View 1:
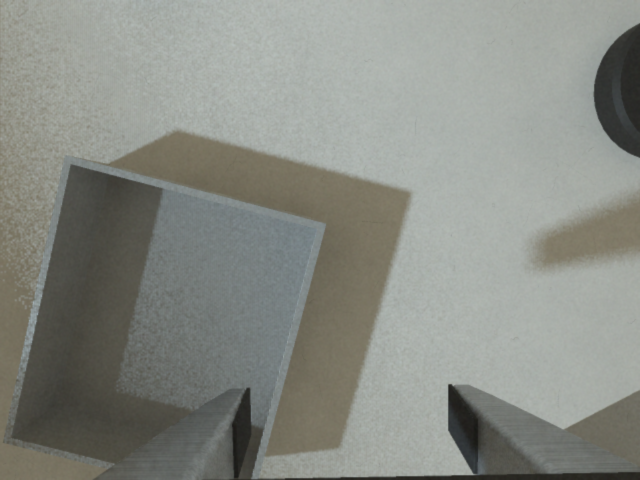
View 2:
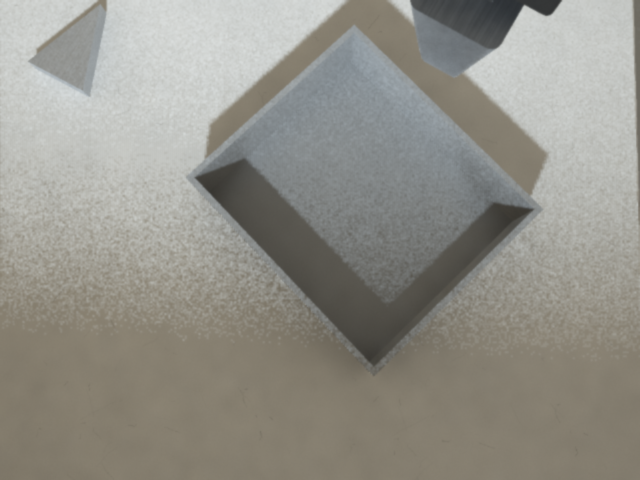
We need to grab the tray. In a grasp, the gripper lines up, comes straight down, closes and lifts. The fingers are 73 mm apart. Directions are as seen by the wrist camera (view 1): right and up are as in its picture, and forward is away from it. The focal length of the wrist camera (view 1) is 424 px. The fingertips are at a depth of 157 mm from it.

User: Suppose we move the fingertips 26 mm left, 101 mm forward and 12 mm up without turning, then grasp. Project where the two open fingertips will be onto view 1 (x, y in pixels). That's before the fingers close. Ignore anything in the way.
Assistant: [235, 324] and [355, 322]

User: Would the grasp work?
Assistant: Yes

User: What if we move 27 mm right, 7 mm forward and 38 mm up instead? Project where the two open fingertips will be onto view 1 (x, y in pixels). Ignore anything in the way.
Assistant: [324, 304] and [513, 301]

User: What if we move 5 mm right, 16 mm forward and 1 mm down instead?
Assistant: [269, 396] and [448, 393]
